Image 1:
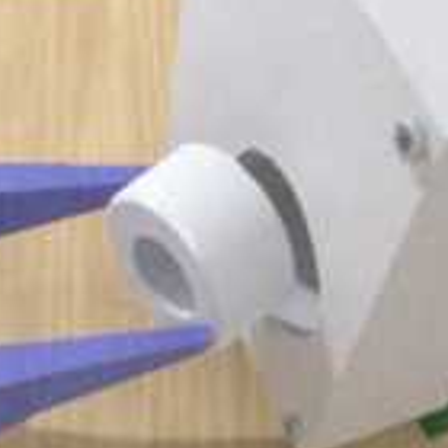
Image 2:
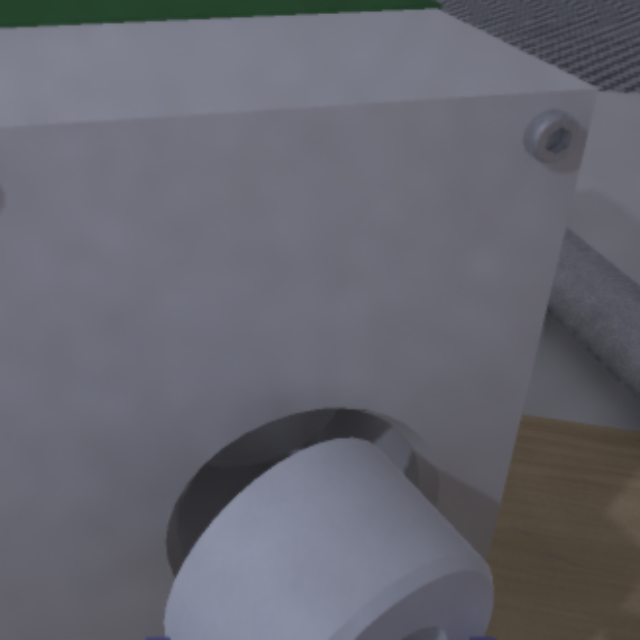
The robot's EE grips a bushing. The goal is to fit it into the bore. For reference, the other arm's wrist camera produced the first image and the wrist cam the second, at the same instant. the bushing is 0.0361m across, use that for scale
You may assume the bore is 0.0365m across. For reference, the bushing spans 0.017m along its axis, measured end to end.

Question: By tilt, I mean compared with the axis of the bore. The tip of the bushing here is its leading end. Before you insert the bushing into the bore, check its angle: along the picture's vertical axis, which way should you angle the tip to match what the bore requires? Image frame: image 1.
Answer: Down

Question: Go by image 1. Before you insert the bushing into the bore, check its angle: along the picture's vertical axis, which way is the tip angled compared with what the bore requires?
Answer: Up

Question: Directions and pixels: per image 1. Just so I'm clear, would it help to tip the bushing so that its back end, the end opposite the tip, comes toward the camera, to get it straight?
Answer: No

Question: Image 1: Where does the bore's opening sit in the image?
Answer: (271, 252)

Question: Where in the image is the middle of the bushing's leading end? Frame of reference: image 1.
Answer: (230, 227)

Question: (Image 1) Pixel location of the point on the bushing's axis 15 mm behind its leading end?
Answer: (172, 270)

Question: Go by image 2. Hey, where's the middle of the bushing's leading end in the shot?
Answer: (285, 553)

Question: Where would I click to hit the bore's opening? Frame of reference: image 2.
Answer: (305, 519)

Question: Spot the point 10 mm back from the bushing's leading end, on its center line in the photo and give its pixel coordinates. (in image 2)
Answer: (338, 629)

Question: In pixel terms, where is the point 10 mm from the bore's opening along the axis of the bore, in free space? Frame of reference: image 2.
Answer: (335, 592)

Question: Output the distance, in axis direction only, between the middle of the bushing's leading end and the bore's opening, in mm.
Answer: 7 mm

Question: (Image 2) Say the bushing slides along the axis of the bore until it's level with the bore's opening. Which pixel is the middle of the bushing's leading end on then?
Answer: (268, 504)

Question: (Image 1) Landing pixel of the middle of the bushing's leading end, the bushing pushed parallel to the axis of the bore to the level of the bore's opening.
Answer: (262, 216)

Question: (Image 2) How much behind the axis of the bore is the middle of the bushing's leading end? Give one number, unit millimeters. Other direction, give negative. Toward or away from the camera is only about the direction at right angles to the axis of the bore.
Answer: -6

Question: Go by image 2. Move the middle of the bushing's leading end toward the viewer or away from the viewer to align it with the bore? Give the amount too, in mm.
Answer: away, 6 mm
